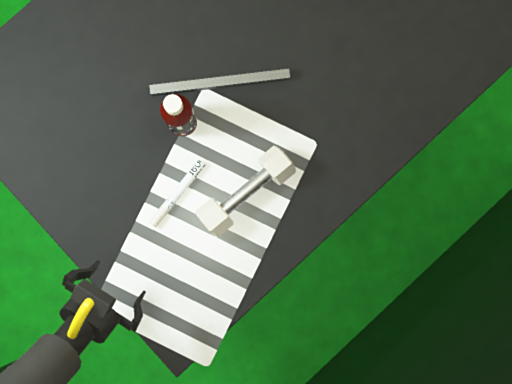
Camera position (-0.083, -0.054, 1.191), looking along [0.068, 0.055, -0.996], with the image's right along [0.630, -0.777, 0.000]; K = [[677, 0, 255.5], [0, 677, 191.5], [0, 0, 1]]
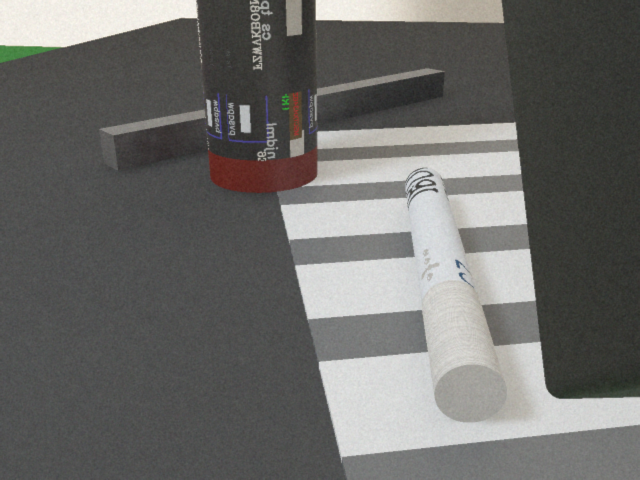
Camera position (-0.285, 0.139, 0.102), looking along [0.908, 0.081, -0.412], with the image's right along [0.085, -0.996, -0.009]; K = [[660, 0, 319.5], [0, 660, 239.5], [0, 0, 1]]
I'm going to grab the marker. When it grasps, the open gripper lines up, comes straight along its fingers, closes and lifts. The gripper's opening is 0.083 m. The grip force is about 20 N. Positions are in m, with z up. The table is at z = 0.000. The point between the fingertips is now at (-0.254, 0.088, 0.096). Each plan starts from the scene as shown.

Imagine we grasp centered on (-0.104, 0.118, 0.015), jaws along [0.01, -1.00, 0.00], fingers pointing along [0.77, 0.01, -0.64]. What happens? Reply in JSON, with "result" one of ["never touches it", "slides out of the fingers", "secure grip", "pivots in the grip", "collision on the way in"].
{"result": "secure grip"}

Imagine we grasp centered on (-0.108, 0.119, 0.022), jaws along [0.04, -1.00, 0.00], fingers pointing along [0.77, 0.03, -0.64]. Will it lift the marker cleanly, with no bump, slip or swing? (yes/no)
no

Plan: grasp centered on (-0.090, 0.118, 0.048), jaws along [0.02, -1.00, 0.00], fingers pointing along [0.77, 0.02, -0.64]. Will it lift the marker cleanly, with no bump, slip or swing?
No.

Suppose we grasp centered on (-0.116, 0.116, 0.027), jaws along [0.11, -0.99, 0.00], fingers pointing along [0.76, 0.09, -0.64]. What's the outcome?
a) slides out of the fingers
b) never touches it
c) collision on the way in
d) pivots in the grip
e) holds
b

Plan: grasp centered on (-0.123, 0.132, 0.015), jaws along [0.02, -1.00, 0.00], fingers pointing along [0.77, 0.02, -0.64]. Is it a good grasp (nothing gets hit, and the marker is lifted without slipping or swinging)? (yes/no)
yes

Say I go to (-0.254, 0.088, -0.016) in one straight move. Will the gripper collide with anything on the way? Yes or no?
Yes
